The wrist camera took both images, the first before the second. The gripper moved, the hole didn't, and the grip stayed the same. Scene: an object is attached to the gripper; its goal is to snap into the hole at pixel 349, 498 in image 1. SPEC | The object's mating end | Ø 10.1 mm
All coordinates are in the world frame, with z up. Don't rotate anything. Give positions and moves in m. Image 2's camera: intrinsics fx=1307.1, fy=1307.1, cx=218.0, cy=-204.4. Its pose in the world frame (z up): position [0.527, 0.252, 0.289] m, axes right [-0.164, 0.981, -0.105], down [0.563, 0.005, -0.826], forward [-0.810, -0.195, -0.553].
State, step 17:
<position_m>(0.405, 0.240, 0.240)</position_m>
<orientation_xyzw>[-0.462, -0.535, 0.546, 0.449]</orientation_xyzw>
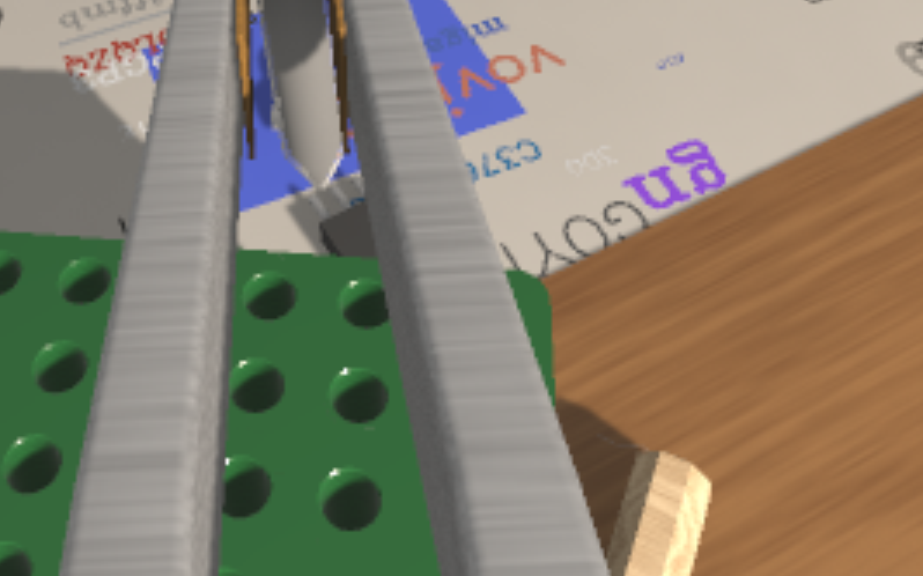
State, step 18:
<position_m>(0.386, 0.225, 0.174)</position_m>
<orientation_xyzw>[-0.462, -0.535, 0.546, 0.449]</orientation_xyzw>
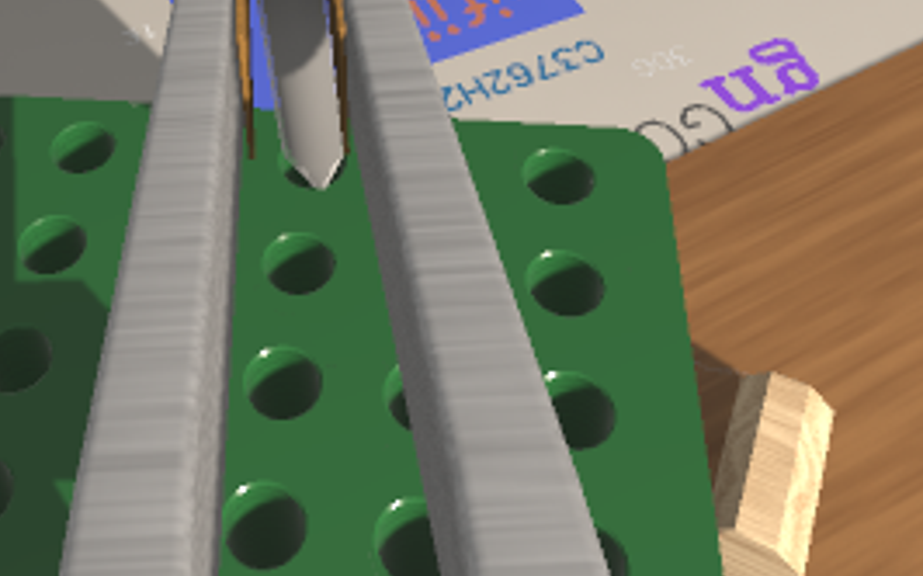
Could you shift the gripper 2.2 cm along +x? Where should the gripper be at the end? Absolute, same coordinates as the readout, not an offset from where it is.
(0.408, 0.225, 0.174)
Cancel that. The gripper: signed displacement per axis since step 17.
(-0.019, -0.015, -0.066)
